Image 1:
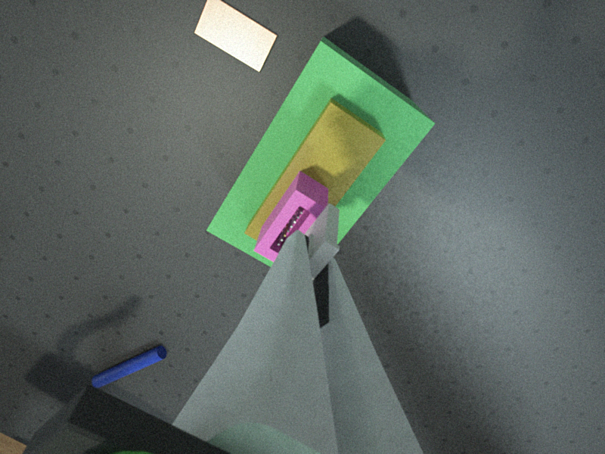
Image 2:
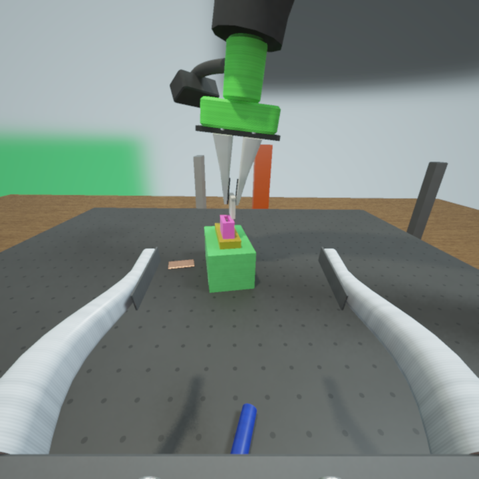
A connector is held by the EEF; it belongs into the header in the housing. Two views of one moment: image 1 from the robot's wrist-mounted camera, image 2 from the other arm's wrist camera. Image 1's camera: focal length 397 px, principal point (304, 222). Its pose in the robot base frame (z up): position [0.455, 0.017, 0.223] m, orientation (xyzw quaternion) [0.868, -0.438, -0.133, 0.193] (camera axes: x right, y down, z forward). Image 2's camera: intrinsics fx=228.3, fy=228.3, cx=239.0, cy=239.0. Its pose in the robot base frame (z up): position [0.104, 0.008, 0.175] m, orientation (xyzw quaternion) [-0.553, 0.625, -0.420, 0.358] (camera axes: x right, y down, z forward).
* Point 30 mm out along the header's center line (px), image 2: (226, 195)
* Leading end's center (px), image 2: (232, 216)
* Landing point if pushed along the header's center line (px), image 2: (232, 216)
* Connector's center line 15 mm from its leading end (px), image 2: (232, 205)
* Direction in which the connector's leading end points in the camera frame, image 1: [0.11, -0.49, 0.87]
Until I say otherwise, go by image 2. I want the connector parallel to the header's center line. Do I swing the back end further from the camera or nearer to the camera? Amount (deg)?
4° further
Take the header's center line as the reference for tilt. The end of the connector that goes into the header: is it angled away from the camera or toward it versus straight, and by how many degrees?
Away from the camera, 4°
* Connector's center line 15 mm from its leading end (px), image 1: (314, 247)
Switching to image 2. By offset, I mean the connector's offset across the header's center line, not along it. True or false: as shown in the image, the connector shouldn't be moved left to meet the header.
False
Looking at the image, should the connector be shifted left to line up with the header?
Yes
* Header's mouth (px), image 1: (289, 230)
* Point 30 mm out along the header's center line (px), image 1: (280, 273)
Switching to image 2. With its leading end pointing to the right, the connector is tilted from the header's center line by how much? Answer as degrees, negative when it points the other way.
0
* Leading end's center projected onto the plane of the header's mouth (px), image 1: (317, 226)
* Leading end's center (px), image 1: (317, 227)
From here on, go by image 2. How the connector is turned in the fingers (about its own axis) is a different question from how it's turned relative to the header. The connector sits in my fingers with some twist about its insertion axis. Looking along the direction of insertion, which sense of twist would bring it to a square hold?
Clockwise
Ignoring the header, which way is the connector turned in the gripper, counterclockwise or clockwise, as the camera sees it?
It's turned counterclockwise in the gripper.
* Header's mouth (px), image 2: (227, 218)
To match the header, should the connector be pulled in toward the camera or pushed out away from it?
Pulled in
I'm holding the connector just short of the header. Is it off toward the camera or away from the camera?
It's off away from the camera.
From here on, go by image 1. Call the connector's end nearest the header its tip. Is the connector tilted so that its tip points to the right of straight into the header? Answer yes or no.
yes
